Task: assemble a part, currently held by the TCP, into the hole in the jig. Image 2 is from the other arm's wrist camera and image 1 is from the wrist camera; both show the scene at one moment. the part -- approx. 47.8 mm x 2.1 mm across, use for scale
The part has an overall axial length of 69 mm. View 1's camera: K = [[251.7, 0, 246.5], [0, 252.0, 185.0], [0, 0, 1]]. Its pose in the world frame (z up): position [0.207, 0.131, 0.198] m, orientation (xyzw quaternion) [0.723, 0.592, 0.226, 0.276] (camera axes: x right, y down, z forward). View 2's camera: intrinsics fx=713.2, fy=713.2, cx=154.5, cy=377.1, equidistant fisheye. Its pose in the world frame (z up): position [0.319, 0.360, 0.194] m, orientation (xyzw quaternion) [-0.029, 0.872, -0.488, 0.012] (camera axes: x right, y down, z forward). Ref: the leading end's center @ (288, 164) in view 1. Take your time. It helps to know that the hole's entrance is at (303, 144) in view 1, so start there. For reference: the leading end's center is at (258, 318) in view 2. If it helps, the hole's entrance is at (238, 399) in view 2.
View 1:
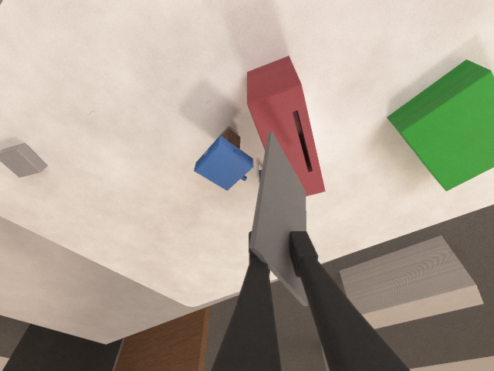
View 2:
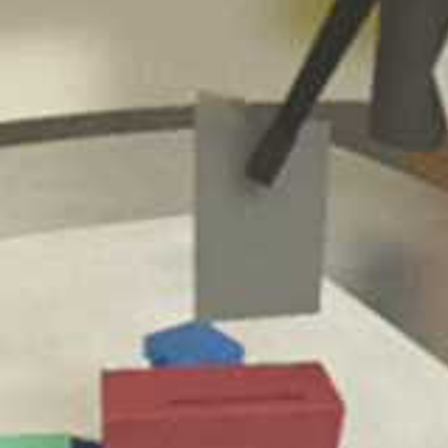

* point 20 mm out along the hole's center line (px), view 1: (309, 162)
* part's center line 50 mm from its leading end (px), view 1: (284, 238)
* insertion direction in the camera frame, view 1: [0.00, -0.67, 0.75]
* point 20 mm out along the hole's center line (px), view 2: (242, 350)
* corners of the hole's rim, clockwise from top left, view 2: (169, 400), (303, 393), (306, 398), (170, 405)
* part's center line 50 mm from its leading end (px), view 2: (263, 175)
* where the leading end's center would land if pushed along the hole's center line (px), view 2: (252, 381)
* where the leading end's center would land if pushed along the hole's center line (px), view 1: (283, 140)
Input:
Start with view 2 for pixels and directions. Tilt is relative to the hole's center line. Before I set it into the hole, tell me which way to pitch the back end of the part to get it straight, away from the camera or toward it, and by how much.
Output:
Toward the camera by 9°
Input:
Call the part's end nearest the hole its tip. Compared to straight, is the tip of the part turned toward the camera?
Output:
Yes
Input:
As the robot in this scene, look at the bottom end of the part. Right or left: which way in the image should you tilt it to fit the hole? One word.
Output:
left
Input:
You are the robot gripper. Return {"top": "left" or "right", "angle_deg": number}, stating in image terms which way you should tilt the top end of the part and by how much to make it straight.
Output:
{"top": "right", "angle_deg": 2}
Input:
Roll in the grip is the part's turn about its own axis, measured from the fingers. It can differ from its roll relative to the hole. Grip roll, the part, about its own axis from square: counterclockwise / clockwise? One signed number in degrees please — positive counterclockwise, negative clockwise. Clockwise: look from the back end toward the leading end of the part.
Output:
+30
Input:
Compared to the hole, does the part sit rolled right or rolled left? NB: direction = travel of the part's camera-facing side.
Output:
right
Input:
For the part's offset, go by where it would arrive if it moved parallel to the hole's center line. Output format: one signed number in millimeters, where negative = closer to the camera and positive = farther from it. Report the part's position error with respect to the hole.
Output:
12.8
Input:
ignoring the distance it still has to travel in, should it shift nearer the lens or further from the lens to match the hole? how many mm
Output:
nearer the lens, 12.8 mm
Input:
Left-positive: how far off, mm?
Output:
-4.6 mm
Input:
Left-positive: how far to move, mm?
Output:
4.6 mm
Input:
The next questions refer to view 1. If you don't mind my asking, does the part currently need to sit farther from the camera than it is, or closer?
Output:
farther
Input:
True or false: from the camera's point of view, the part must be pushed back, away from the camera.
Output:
True
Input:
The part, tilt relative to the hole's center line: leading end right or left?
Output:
right
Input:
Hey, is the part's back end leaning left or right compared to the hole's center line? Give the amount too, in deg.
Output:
left, 9 degrees
